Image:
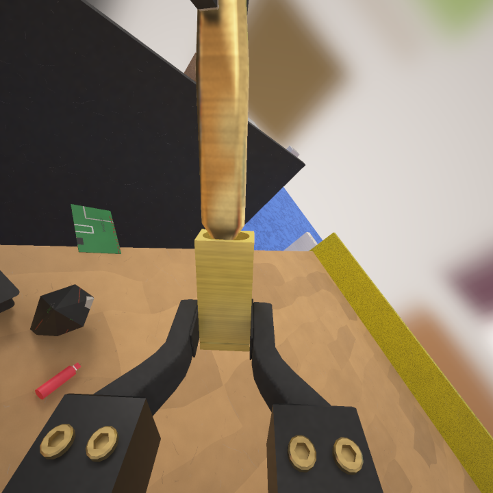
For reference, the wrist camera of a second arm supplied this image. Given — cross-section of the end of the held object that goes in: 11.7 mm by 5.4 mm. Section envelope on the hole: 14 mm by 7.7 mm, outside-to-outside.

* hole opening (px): [226, 235]
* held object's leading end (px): [223, 237]
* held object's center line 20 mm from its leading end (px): [222, 159]
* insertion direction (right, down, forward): [-0.03, 0.93, 0.37]
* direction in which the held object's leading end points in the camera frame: [-0.03, 0.93, 0.37]
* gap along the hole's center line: 1.5 mm
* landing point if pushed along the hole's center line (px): [223, 242]
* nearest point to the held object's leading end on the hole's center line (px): [226, 230]
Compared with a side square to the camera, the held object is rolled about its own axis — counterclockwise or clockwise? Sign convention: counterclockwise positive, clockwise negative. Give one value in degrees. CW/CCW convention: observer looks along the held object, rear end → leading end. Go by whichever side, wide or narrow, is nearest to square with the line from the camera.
-14.2
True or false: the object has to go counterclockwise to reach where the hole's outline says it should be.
True.
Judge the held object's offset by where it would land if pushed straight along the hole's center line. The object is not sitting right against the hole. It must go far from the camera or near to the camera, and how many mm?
Far from the camera, by 6.0 mm.
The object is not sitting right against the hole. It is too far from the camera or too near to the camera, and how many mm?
Too near to the camera, by 6.0 mm.
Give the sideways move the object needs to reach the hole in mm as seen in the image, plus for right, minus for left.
+0.8 mm
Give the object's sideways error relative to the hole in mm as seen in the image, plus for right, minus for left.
-0.8 mm
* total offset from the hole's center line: 6.0 mm
